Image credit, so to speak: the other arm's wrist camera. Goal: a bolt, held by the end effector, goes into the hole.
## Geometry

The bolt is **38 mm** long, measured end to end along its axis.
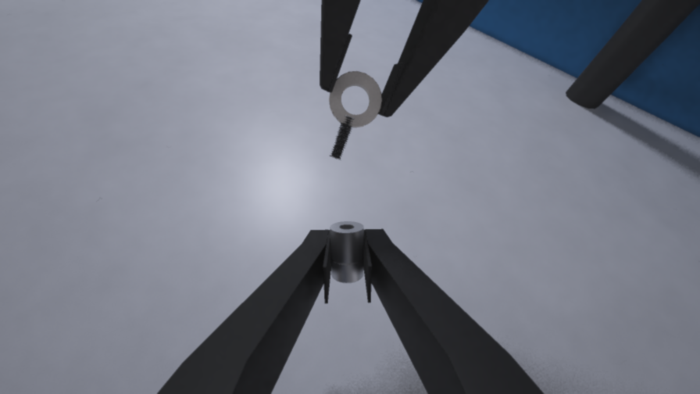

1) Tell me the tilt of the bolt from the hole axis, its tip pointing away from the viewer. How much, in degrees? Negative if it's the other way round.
-4.9
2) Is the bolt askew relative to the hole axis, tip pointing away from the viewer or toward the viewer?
Toward
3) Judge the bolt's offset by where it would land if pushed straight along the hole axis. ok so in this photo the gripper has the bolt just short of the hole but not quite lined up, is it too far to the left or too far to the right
too far to the left
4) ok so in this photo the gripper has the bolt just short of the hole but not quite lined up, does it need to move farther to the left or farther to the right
farther to the right
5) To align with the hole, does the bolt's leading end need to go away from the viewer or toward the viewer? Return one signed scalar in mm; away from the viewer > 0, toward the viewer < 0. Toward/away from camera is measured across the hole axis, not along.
-5
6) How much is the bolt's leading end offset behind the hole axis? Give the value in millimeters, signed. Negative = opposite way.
5
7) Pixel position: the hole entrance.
[346, 226]
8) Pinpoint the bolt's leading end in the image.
[335, 158]
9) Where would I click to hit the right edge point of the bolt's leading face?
[341, 160]
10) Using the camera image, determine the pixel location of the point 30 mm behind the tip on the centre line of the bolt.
[358, 91]
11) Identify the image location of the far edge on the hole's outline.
[346, 224]
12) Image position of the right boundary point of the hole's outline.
[354, 226]
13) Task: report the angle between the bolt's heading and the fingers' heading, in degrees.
10.0°
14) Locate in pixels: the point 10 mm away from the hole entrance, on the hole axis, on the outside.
[346, 205]
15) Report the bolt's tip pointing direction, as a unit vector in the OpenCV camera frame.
[-0.34, 0.93, 0.13]
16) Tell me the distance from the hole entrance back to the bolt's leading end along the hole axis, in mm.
30 mm
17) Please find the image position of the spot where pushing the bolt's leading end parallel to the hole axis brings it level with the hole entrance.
[336, 223]
